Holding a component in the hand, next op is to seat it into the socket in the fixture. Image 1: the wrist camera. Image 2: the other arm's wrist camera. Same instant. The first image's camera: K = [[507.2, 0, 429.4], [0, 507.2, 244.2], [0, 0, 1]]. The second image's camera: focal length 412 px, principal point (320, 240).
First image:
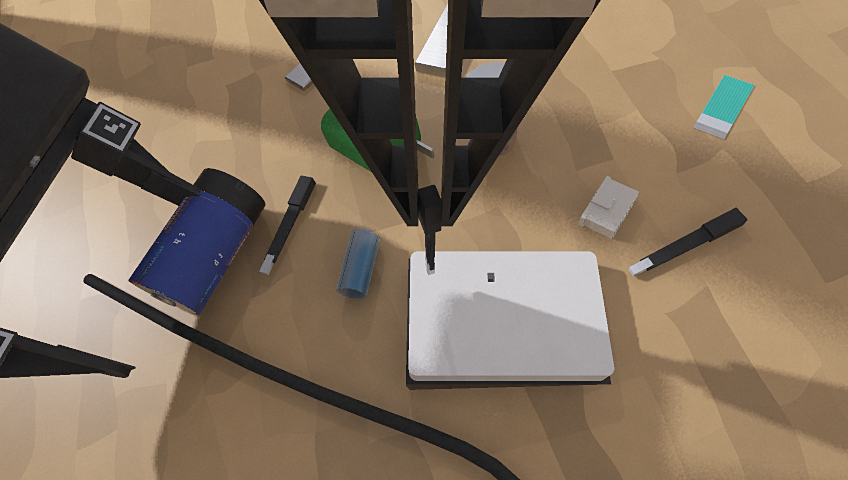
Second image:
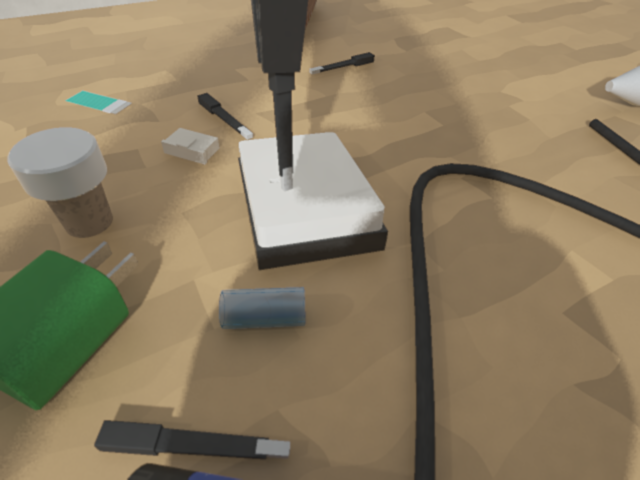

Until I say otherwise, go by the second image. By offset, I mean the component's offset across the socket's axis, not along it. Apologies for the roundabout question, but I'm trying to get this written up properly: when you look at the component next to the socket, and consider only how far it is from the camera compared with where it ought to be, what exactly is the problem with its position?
It's too close to the camera
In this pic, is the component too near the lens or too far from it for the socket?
Too near
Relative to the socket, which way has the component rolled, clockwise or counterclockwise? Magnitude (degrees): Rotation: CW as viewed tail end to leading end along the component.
Can't tell exactly from this view: probably between 4° clockwise and 24° counterclockwise. A closer look or another angle would help.
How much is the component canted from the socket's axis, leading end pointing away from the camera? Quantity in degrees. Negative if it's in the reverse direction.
0
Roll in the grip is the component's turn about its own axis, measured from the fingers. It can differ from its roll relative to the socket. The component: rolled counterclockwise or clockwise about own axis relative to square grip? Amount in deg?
Unclear from this view: probably between 13° counterclockwise and 41° counterclockwise. A closer look or another angle would help.
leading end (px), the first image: (429, 270)
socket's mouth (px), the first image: (491, 277)
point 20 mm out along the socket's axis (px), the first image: (497, 256)
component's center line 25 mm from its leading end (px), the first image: (429, 241)
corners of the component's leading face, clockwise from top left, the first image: (425, 267), (431, 265), (434, 273), (428, 275)
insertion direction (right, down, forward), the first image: [0.00, 0.45, 0.89]
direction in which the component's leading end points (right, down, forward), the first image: [0.00, 0.45, 0.89]
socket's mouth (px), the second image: (274, 180)
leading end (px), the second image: (287, 188)
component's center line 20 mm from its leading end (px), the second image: (284, 140)
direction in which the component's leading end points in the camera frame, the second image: [-0.01, 0.79, 0.62]
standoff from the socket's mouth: 11 mm
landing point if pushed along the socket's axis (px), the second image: (288, 211)
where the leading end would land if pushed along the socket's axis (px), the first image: (429, 280)
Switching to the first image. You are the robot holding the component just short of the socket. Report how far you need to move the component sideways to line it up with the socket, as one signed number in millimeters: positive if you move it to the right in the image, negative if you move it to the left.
+25 mm
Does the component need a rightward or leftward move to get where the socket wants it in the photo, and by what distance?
Rightward, 25 mm
